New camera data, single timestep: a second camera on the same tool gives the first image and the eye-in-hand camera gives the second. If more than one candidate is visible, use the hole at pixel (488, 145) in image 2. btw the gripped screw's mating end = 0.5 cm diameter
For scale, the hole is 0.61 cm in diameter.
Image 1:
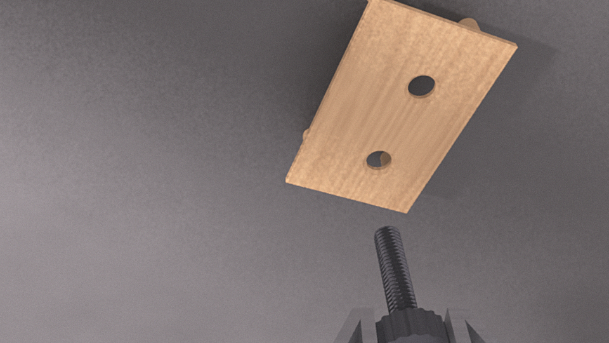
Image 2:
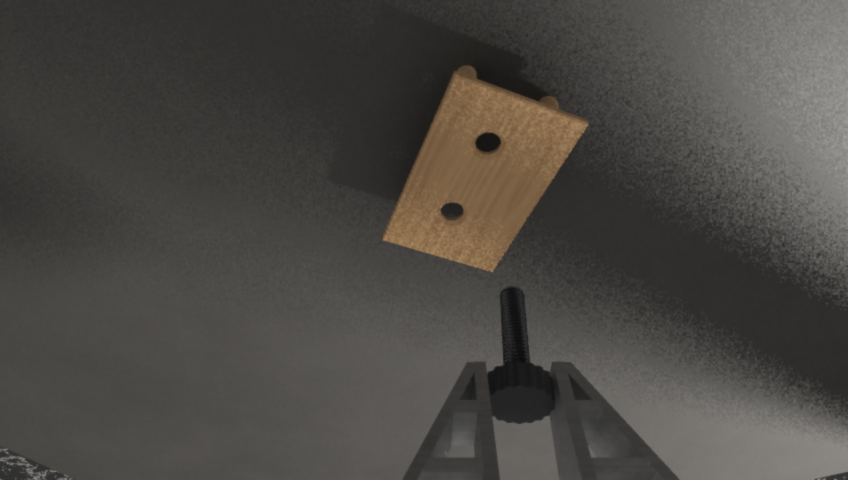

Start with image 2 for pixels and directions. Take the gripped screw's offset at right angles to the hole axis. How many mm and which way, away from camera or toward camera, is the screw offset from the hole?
13.4 mm away from the camera.
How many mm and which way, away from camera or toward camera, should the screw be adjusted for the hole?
13.4 mm toward the camera.
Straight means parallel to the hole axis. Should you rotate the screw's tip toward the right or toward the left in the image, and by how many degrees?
Toward the left, 2.0°
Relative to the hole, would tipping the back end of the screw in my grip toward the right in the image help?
Yes
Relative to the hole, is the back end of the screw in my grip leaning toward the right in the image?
No
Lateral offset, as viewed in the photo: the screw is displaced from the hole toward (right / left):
Right
